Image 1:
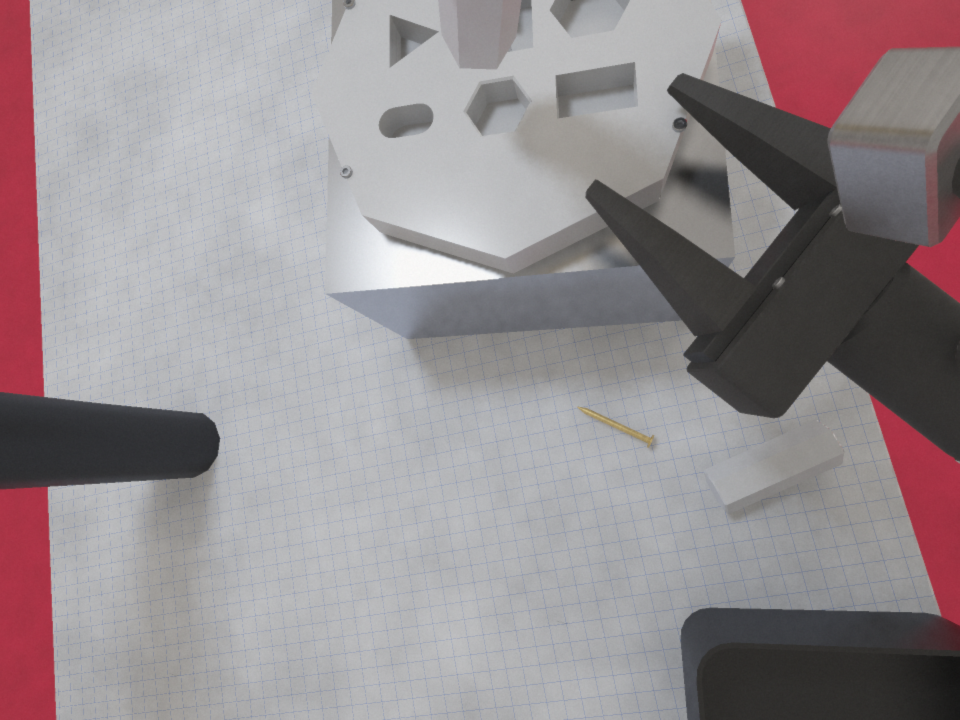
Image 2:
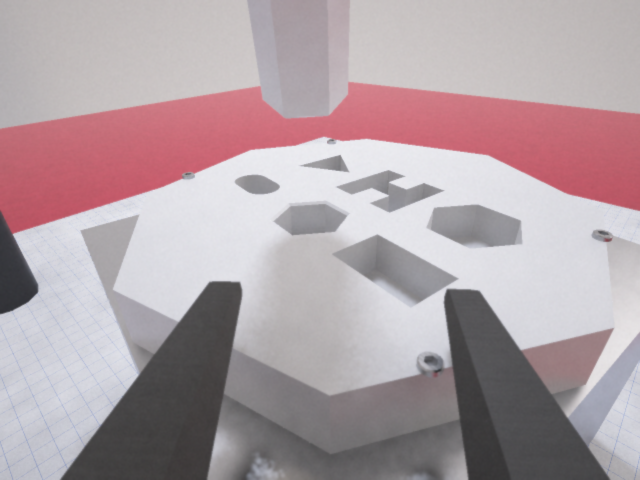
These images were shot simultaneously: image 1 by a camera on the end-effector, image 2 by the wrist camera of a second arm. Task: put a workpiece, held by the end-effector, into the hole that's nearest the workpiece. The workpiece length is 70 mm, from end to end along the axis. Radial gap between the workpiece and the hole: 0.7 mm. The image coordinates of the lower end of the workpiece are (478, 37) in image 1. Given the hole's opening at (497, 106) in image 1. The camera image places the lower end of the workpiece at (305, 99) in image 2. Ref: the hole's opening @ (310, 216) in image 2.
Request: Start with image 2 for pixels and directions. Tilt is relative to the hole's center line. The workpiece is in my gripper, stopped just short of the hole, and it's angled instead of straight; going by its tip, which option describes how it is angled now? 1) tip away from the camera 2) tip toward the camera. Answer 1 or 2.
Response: 1
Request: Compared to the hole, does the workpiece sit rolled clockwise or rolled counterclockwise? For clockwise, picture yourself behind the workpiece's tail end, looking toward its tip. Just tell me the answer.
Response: clockwise
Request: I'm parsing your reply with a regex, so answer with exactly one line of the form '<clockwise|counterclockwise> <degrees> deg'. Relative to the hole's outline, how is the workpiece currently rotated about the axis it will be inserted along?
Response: clockwise 4 deg
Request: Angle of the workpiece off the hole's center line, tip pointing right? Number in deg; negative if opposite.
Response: +1
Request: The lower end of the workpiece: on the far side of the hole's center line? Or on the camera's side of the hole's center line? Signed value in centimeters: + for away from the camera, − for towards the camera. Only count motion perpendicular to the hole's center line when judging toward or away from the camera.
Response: -0.20
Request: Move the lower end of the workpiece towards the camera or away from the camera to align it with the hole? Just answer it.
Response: away
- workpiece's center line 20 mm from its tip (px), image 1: (479, 3)
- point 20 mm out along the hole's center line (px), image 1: (487, 77)
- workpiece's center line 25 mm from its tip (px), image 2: (299, 14)
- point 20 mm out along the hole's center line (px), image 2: (308, 167)
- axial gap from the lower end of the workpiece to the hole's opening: 4.39 cm
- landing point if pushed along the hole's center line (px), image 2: (310, 218)
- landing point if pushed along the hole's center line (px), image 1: (500, 107)
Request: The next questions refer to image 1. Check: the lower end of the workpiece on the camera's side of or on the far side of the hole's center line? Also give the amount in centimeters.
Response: camera's side, 0.15 cm
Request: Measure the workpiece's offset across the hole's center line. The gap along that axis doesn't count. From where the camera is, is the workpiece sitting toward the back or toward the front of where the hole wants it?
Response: front
